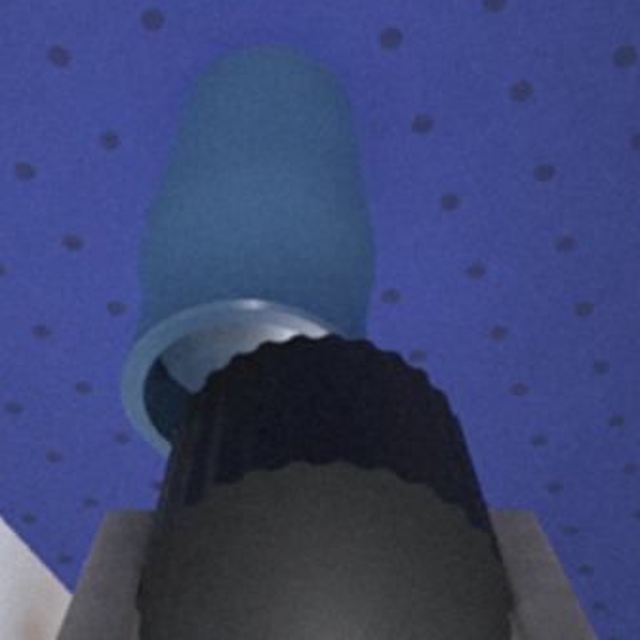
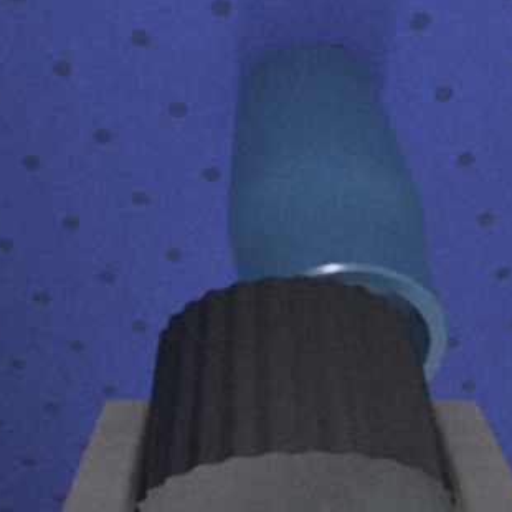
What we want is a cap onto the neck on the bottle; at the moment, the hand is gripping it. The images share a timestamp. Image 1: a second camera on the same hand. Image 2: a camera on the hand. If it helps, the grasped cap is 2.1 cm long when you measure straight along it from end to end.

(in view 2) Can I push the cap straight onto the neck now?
No. Tilt the cap's tail end 11 deg toward the viewer, pivoting on its leading end. Shift the cap 10 mm to the right and 7 mm away from the viewer. Then guide it straight on.
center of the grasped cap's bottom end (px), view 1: [318, 462]
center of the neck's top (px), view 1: [247, 401]
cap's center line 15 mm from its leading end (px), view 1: [321, 565]
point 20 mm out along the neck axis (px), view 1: [235, 550]
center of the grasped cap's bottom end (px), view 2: [286, 351]
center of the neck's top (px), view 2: [343, 348]
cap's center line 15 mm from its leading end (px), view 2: [292, 461]
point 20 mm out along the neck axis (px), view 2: [363, 476]
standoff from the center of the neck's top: 5 mm
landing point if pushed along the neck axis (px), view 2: [285, 323]
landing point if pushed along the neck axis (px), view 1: [317, 429]
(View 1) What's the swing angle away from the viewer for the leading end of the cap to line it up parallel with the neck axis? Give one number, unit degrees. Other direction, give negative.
-11
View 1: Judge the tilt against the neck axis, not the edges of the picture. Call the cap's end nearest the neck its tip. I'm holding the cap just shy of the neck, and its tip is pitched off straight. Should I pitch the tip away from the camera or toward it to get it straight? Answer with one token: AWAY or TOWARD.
TOWARD
